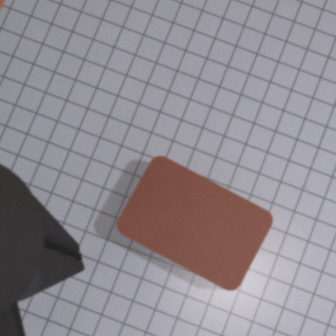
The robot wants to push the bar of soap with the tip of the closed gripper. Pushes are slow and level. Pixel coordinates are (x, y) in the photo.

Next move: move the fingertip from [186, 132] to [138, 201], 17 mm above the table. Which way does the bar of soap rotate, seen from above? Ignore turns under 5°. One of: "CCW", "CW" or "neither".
CCW
